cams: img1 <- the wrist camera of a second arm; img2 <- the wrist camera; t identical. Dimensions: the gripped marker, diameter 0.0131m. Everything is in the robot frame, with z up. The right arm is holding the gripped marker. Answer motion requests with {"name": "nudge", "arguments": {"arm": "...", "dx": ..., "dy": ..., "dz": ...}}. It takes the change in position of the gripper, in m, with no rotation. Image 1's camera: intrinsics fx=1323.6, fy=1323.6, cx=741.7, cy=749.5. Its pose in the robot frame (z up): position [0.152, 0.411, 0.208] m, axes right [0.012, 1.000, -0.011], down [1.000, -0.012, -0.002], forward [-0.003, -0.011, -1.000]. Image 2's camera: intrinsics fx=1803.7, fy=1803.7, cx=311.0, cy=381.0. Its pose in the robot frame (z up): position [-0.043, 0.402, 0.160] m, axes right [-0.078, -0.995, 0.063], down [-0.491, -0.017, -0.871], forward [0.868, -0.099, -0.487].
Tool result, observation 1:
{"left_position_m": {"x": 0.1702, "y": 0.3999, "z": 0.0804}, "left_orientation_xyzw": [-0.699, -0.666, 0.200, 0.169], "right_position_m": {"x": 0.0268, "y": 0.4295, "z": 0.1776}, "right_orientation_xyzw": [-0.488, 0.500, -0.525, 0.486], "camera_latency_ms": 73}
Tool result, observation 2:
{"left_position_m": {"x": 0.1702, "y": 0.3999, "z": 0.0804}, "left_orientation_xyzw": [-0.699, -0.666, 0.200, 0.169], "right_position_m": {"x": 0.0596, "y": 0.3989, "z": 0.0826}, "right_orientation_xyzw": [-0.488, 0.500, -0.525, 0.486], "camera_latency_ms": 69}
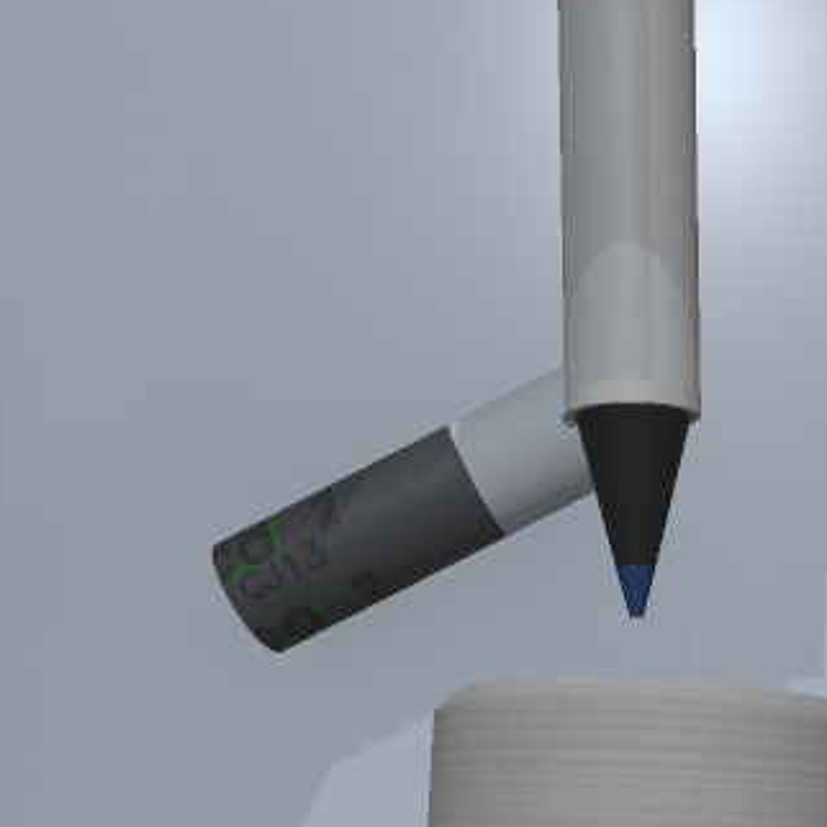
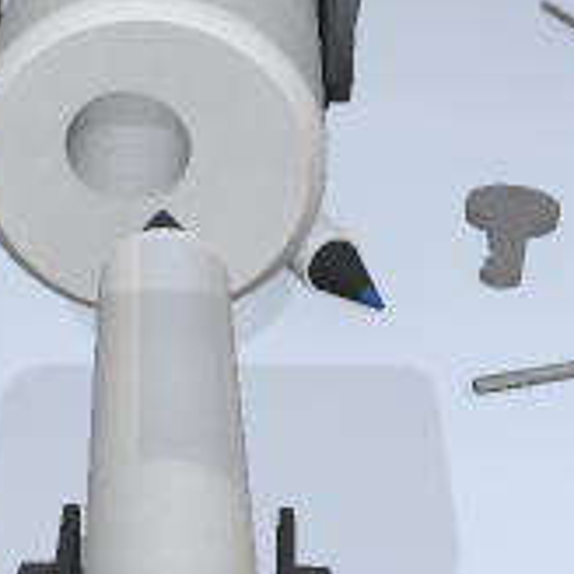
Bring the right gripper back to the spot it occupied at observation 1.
{"name": "nudge", "arguments": {"arm": "right", "dx": -0.0328, "dy": 0.0306, "dz": 0.0950}}

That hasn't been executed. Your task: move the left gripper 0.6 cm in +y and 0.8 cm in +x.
{"name": "nudge", "arguments": {"arm": "left", "dx": 0.0080, "dy": 0.0060, "dz": 0.0000}}

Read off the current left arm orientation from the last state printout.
[-0.699, -0.666, 0.200, 0.169]
